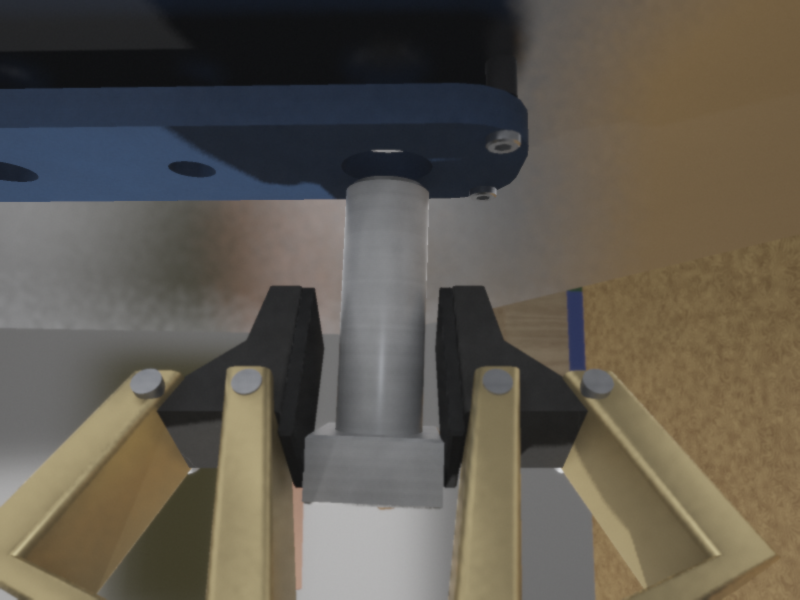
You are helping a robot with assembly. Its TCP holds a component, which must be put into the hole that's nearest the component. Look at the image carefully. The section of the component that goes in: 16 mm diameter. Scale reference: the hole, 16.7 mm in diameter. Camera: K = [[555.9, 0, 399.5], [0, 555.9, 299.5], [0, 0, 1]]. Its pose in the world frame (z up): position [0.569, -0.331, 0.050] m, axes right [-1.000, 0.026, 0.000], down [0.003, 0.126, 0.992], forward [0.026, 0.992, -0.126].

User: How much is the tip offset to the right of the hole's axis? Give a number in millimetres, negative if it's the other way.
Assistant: 0.2

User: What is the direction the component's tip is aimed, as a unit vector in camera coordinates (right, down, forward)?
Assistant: [0.03, -0.99, 0.13]

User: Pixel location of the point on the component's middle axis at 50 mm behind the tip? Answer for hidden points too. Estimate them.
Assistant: [378, 453]

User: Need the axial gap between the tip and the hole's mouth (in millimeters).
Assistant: 1.9 mm

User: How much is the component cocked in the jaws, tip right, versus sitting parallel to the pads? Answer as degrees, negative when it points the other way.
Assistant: 2

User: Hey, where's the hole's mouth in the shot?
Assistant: [386, 167]

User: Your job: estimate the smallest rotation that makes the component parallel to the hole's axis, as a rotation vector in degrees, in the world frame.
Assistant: [0, -2, 0]

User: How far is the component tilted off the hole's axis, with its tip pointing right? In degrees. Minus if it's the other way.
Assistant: 2

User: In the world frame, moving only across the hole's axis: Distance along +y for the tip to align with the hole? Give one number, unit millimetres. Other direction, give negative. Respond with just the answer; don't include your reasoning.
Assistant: -6.0

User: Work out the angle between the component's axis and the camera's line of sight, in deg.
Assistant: 72°

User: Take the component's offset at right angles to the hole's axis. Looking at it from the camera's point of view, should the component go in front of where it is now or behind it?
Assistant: front

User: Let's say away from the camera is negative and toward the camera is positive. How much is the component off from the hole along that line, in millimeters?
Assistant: -6.0 mm

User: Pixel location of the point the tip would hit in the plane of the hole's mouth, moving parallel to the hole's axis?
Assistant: [388, 178]

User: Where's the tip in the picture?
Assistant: [388, 188]

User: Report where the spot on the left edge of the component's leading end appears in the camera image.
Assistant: [352, 186]

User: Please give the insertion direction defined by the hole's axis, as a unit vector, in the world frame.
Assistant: [0.00, 0.00, -1.00]

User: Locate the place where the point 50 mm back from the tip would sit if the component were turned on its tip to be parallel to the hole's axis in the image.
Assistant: [387, 453]
